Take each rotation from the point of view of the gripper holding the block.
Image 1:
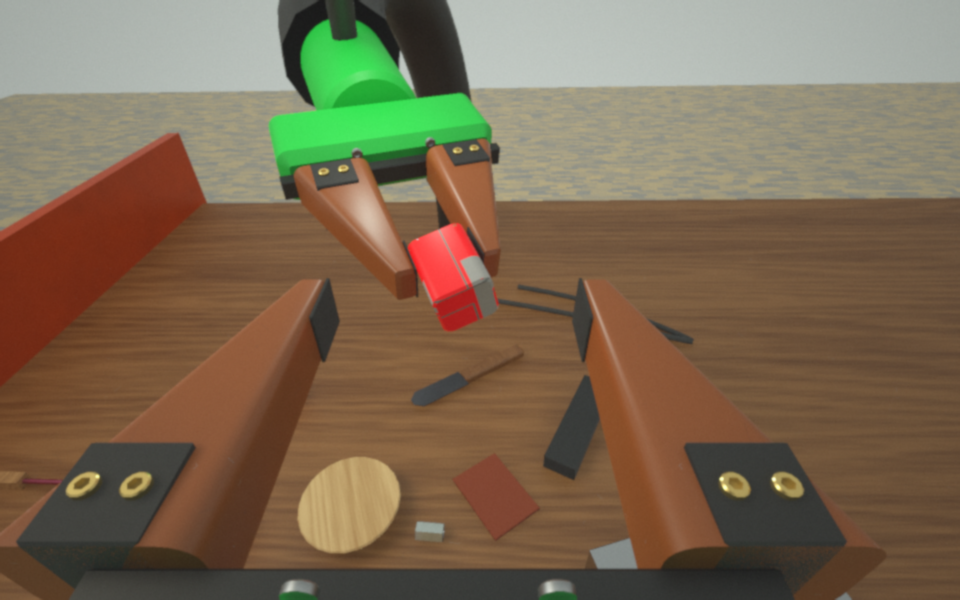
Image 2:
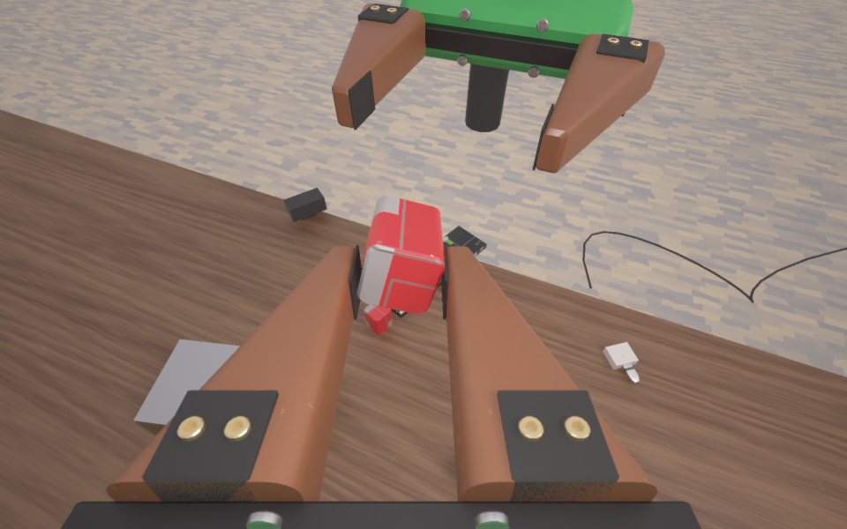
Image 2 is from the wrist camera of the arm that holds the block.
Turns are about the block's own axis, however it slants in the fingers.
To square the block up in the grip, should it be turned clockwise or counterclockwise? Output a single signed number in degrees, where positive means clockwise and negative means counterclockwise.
-16
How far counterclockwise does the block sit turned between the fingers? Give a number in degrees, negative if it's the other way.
-16
